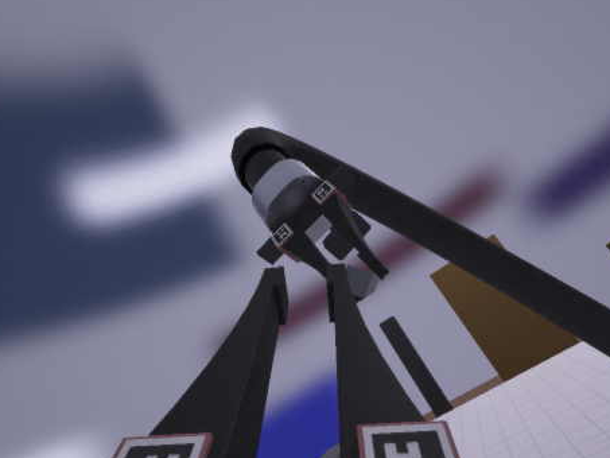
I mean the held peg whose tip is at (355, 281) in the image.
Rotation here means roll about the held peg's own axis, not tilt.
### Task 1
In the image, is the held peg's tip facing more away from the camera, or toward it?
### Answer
toward
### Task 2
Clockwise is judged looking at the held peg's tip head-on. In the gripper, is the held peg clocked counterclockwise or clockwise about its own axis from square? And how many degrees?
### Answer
counterclockwise, 26°
